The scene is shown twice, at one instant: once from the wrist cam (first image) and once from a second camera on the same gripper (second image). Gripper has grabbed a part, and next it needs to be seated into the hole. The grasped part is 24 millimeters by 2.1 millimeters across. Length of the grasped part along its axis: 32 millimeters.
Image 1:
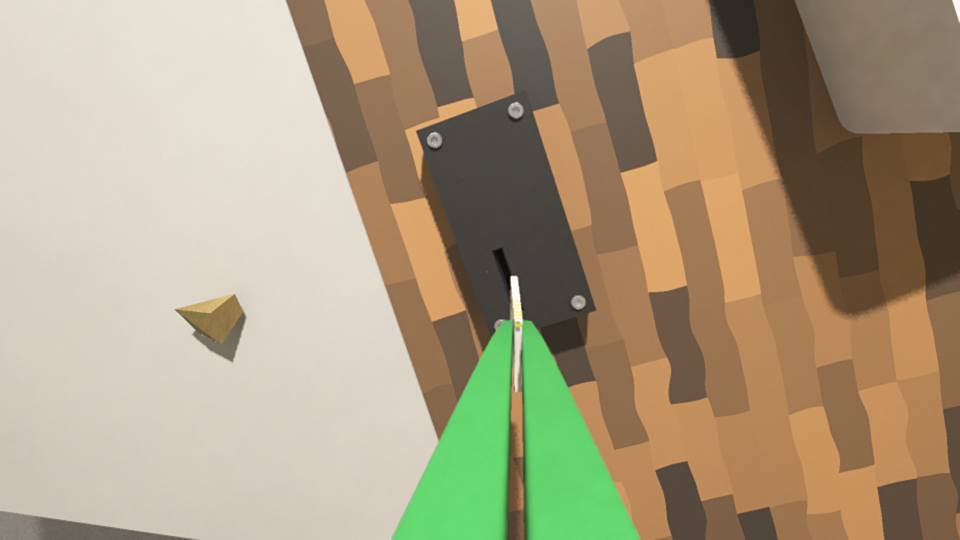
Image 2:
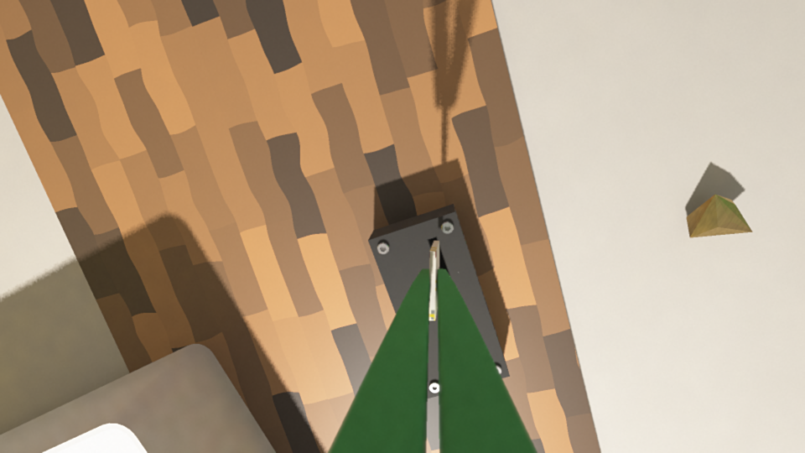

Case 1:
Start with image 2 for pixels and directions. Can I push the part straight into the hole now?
No. Tilt the part's tail end 2° right and 9° away from the camera, pivoting on its leading end. Roll it 19° counterclockwise, as seen from its tail end. Move the part 2 mm right and 4 mm away from the camera. Then push it straight in.

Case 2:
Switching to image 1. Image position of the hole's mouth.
(508, 281)

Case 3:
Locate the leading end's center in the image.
(513, 308)

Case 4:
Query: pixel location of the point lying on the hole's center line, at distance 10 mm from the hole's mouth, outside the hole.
(507, 288)

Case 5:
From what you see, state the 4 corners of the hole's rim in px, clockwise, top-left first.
(492, 251), (501, 248), (523, 311), (514, 314)

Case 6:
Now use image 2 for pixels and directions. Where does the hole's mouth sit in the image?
(441, 264)

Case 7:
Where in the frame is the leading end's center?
(436, 269)

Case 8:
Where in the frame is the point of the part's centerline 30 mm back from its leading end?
(432, 284)

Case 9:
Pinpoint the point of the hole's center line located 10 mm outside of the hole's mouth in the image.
(441, 271)

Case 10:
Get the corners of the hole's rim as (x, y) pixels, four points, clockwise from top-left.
(428, 239), (436, 237), (453, 288), (446, 290)

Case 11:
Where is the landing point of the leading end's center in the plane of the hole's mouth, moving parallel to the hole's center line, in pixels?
(436, 255)

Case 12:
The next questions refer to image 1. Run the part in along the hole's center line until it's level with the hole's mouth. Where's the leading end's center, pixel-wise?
(514, 292)

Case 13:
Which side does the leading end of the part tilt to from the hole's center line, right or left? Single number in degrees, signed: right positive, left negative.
-3
